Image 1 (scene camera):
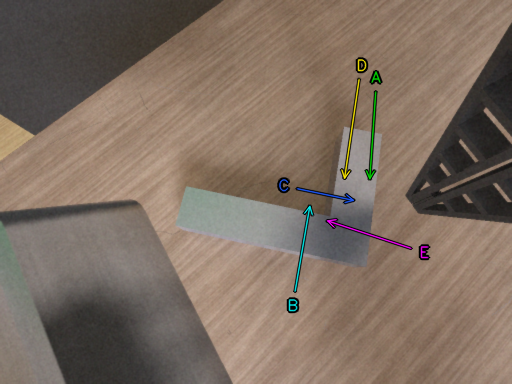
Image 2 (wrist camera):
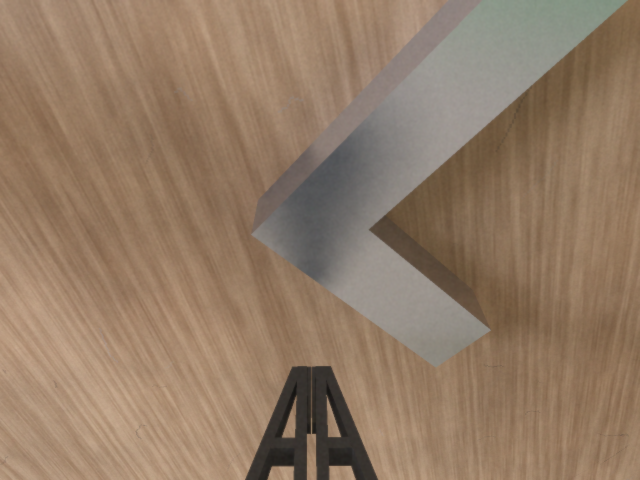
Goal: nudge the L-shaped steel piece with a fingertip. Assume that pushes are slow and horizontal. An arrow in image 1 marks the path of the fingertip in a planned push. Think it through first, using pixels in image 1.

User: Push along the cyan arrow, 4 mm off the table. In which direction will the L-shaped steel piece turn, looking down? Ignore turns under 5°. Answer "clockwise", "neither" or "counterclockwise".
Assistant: Center of mass: (300, 210)
Path: (295, 291) to (309, 206)
Looking along the push, its line passes 7 mm right of the center of mass.
Pushing on the right turns it counterclockwise.
Answer: counterclockwise
